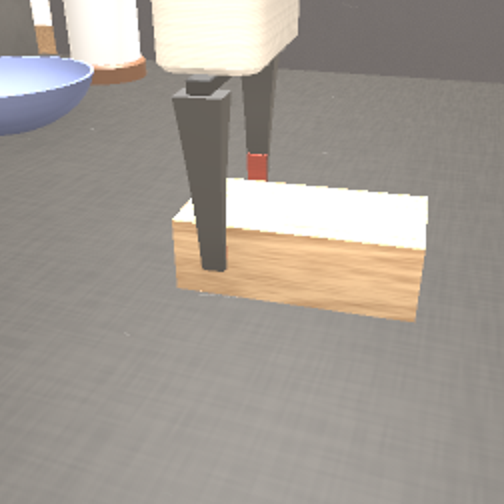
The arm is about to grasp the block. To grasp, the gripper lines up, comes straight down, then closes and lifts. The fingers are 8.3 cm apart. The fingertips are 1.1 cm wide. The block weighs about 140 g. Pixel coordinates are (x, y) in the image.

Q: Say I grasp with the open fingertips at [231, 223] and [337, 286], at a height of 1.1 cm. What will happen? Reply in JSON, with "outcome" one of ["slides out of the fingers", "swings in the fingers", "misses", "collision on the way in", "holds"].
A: {"outcome": "collision on the way in"}
